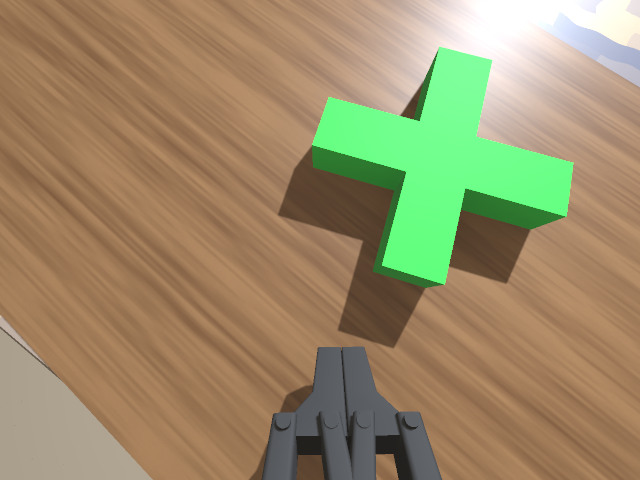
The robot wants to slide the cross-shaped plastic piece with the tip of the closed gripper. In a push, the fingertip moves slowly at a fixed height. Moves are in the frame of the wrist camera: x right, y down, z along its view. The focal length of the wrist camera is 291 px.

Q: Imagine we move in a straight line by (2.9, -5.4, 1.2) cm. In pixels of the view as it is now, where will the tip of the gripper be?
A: (401, 227)

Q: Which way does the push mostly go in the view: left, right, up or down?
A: up

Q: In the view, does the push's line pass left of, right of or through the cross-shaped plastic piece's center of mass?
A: Through it

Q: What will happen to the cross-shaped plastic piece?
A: It slides along with almost no turn.

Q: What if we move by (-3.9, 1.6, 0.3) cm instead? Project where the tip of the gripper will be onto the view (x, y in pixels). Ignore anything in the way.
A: (248, 391)

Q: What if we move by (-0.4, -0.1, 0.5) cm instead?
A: (330, 350)

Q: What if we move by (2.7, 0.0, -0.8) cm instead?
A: (412, 366)

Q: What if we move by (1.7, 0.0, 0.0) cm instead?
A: (382, 357)
